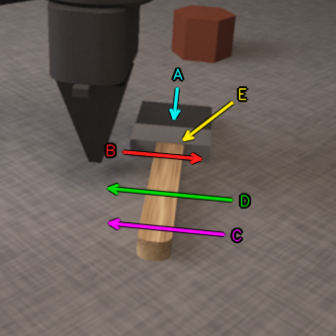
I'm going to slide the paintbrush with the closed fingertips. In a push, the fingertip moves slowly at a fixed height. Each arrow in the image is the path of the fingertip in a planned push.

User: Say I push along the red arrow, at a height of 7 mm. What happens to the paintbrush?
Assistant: It slides, and turns counterclockwise by about 20° (seen from above).
